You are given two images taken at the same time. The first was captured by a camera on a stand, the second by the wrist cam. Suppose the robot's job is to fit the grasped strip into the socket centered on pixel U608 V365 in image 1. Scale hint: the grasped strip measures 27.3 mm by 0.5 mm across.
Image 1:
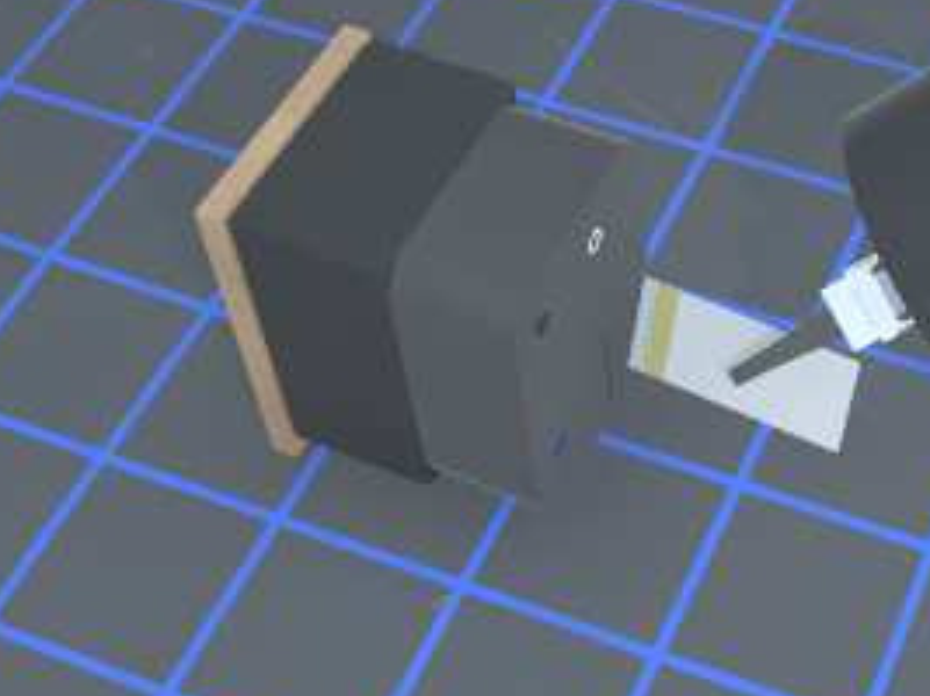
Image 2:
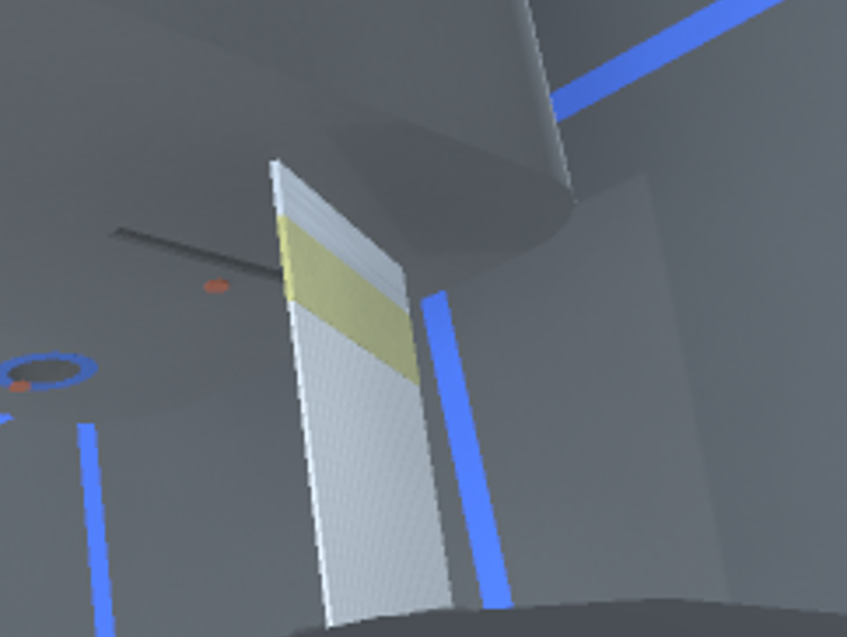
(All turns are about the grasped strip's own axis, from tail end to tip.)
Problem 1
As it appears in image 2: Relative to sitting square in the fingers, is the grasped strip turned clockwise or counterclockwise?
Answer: Counterclockwise

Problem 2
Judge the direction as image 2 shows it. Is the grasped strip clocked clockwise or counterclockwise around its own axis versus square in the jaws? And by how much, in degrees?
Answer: 18 deg counterclockwise

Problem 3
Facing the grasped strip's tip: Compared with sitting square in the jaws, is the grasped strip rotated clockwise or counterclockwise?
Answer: Clockwise

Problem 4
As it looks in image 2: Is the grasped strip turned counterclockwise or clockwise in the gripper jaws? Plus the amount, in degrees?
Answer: 18 deg counterclockwise
